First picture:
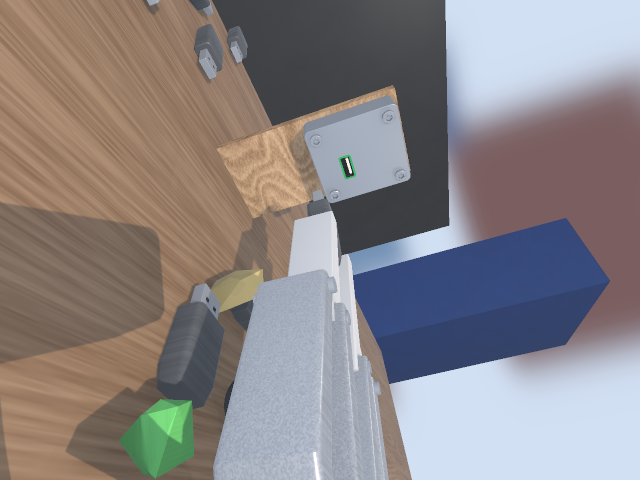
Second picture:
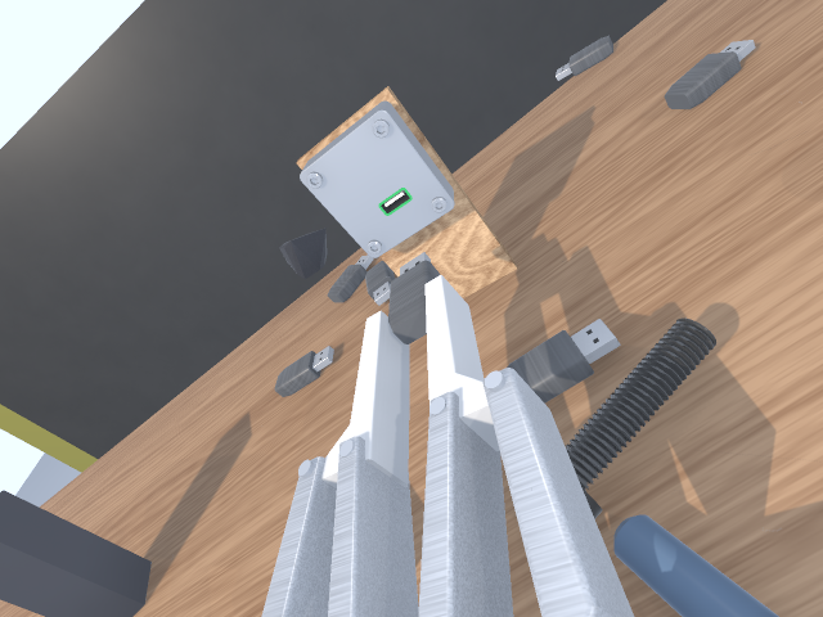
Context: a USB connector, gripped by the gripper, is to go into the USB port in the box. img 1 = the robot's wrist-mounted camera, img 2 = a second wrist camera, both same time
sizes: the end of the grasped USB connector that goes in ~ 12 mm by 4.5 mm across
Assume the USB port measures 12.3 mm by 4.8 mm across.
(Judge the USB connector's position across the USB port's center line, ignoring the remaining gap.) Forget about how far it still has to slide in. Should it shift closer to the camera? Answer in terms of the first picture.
Yes
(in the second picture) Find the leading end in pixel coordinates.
(415, 263)
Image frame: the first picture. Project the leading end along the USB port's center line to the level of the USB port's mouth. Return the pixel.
(317, 175)
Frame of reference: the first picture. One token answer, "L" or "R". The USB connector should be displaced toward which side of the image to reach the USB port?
R
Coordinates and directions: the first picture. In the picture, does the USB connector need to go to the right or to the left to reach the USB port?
It needs to go to the right.
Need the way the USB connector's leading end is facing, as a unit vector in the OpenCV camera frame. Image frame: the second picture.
[0.00, -0.58, 0.81]
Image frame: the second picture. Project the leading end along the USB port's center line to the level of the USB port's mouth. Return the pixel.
(417, 232)
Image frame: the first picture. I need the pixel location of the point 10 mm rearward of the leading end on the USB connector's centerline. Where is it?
(321, 211)
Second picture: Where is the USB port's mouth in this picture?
(395, 202)
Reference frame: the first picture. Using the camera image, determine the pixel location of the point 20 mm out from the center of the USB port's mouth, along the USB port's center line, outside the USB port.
(352, 185)
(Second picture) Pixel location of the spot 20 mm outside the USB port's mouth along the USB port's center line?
(391, 224)
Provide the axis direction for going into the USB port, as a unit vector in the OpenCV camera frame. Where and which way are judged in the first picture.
[-0.06, -0.62, 0.78]
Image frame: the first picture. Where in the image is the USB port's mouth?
(347, 167)
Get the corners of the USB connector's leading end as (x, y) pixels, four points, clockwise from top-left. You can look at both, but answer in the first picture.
(312, 191), (320, 189), (328, 207), (319, 210)
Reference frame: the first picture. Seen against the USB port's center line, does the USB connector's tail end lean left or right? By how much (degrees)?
0 degrees
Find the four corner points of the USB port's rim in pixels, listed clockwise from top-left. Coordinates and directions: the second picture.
(380, 205), (403, 189), (410, 198), (387, 214)
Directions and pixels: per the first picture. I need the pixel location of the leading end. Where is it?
(320, 199)
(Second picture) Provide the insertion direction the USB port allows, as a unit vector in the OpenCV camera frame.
[0.04, -0.60, 0.80]
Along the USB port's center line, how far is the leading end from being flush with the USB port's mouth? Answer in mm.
25.3 mm
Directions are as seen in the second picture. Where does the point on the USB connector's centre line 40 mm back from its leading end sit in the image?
(416, 325)
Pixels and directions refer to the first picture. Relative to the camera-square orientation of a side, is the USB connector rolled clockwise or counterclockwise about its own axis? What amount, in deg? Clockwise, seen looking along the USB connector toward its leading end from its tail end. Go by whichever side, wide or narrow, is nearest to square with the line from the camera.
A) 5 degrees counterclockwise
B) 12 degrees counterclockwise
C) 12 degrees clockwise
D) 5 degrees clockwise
B
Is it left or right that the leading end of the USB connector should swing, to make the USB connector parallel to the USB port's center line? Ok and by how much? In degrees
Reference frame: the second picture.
Right, 2 degrees
